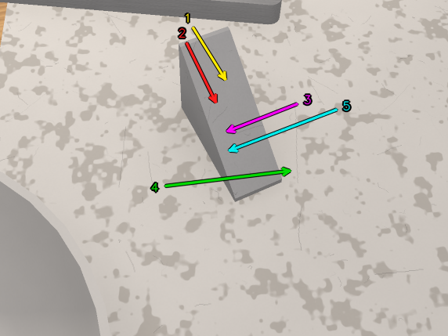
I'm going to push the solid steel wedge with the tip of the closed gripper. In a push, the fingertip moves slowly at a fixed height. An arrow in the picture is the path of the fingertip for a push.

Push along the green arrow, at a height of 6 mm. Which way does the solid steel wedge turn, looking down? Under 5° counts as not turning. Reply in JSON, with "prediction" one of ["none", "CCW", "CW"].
{"prediction": "CCW"}
